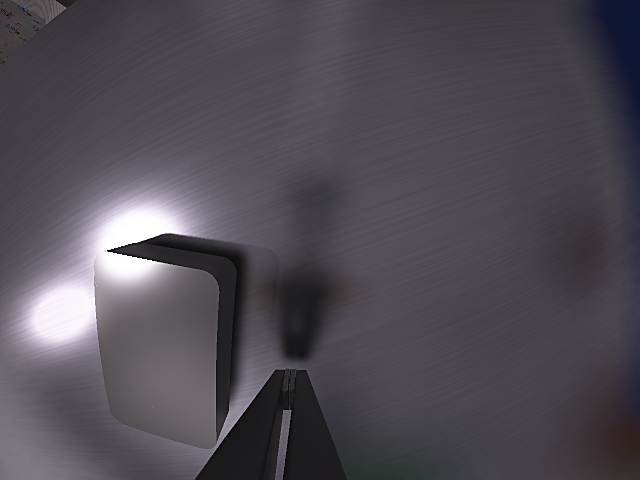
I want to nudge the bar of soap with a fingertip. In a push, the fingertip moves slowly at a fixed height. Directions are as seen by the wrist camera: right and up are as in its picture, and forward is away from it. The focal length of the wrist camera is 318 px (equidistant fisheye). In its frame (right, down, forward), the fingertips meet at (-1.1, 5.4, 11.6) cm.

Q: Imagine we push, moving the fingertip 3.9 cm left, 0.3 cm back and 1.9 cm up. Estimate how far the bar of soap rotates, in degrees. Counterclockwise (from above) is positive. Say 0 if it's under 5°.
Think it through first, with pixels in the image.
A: The push goes from (291, 378) to (191, 331).
In the image, it goes mostly left.
The center of mass is at (164, 349).
The push's line passes above the center of mass.
Pushing left, above the center of mass, turns it counterclockwise.
Answer: 18

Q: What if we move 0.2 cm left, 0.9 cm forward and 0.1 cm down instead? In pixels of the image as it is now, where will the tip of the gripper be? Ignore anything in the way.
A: (288, 371)

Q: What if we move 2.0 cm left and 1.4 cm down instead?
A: (244, 405)

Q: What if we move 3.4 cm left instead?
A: (208, 373)

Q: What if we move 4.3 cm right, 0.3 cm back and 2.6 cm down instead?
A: (396, 432)
